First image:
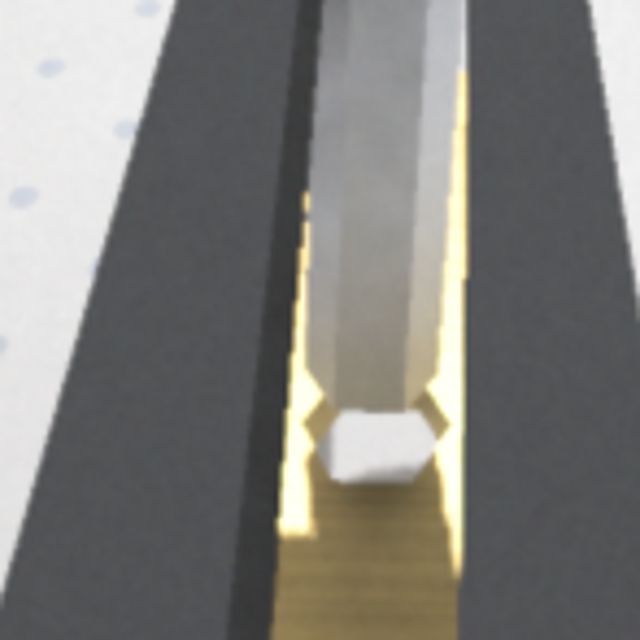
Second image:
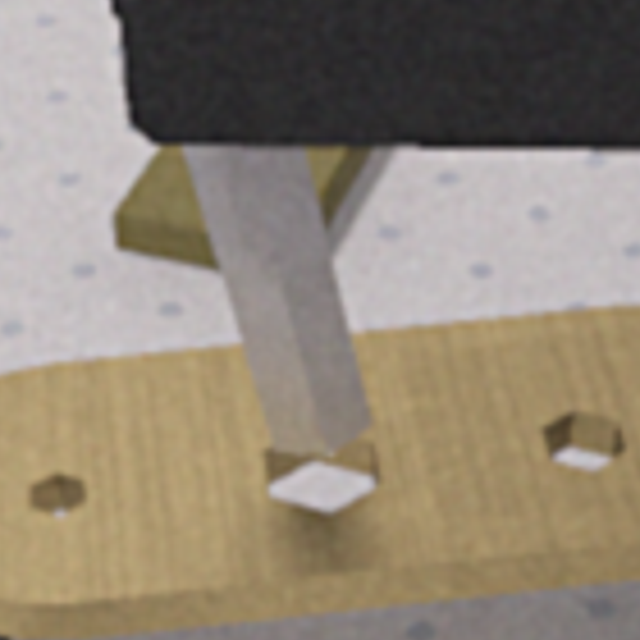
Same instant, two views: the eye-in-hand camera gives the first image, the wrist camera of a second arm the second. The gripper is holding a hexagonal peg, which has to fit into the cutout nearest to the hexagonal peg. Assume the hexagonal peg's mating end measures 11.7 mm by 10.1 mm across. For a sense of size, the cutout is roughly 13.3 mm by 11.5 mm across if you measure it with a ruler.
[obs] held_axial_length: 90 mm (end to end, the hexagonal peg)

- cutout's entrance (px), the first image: x=376, y=423
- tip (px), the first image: x=370, y=377
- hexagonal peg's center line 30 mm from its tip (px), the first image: x=386, y=73
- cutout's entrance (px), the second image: x=322, y=466
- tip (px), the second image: x=321, y=425
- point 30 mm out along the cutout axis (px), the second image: x=318, y=220
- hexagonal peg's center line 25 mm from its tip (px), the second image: x=263, y=214
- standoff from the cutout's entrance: 5.9 mm
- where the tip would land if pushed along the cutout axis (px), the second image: x=321, y=468
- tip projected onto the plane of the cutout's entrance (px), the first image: x=372, y=423
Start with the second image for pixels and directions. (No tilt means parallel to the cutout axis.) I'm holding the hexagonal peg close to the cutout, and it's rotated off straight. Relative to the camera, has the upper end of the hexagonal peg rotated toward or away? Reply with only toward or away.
away
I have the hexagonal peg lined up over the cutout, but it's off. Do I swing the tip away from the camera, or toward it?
Away from the camera.
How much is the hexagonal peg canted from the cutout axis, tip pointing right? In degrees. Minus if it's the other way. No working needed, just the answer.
+11
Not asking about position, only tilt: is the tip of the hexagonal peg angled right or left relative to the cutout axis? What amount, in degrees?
right, 11 degrees
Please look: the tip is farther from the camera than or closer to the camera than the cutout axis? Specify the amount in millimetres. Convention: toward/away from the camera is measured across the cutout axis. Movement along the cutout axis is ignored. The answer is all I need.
closer, 0.3 mm
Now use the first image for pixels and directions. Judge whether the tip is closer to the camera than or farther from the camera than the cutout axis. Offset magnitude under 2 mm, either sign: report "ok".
ok
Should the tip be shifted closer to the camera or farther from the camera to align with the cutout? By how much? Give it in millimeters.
closer, 0.1 mm
